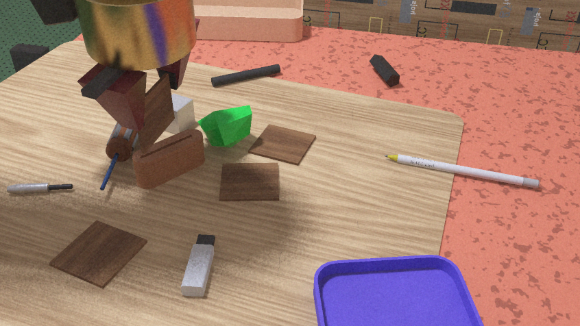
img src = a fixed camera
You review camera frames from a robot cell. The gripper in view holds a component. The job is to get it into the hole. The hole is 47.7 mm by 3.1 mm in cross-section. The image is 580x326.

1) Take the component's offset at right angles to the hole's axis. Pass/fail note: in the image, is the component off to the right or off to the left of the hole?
Off to the left

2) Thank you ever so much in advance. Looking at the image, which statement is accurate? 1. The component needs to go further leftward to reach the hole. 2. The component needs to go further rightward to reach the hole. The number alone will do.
2

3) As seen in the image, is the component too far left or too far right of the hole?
Too far left

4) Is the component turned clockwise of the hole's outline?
No.

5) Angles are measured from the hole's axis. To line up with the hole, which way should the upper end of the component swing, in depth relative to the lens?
Away from the lens

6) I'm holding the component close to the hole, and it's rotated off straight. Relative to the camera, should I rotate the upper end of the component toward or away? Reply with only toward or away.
away

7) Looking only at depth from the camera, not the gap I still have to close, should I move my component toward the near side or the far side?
Toward the near side.
